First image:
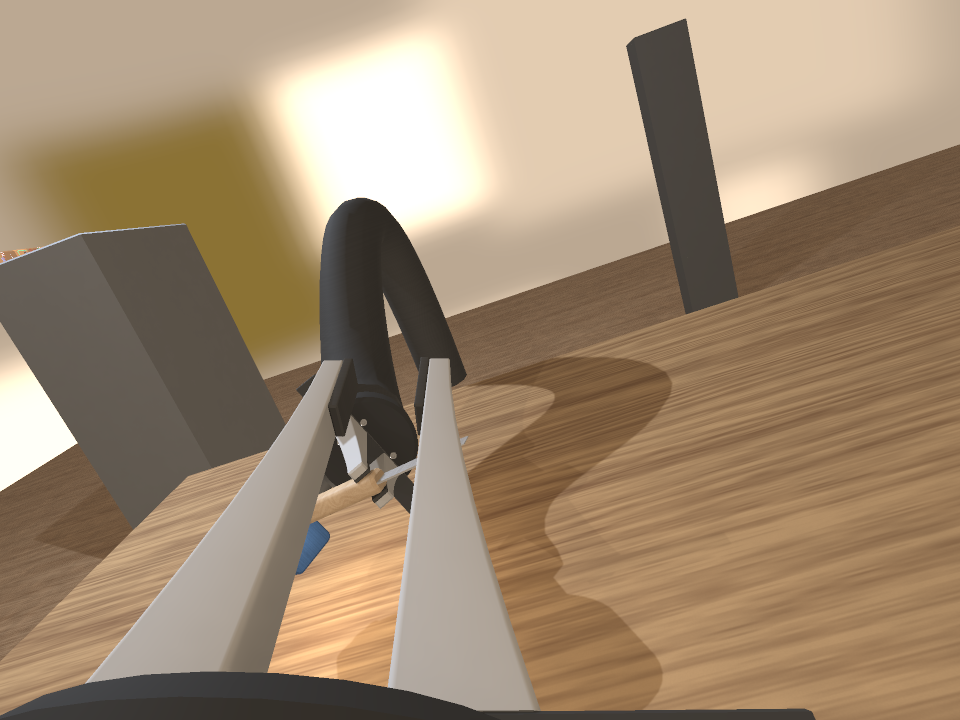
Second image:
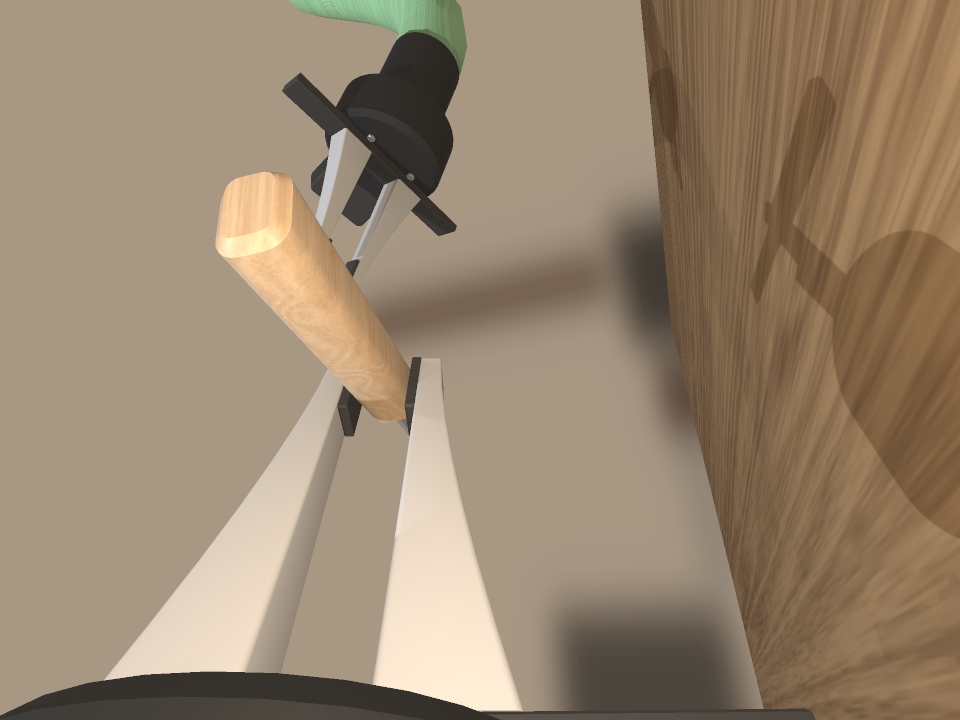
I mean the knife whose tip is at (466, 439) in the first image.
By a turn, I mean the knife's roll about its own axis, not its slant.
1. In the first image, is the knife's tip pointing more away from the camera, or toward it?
toward

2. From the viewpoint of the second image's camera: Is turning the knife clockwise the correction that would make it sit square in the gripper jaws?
yes

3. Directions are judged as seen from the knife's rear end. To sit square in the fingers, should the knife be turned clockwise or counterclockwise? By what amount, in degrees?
7.7° clockwise
